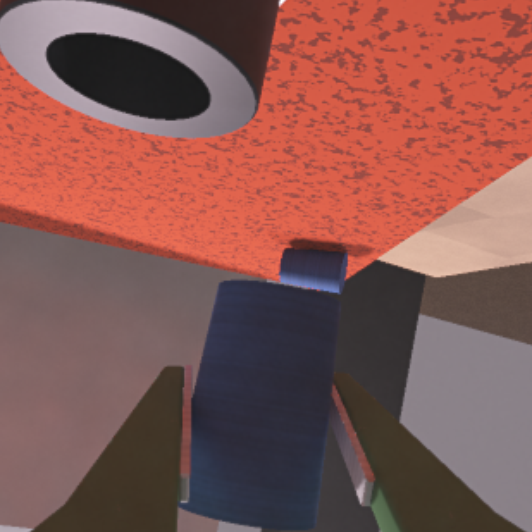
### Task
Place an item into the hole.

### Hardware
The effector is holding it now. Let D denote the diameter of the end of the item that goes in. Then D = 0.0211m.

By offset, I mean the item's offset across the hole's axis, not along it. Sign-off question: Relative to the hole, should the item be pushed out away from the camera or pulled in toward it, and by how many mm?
In toward the camera, 14.6 mm
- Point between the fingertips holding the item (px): (256, 378)
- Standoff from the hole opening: 20.9 mm
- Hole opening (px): (130, 81)
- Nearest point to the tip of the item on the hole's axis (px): (96, 236)
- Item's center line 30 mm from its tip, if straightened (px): (241, 487)
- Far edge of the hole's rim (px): (134, 115)
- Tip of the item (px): (279, 295)
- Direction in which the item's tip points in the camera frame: [0.17, -0.98, 0.06]
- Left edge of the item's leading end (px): (218, 283)
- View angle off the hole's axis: 66°
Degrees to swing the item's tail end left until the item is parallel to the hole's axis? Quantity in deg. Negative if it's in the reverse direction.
2
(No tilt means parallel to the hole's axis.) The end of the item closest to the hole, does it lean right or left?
It leans left.
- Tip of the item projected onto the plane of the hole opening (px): (304, 165)
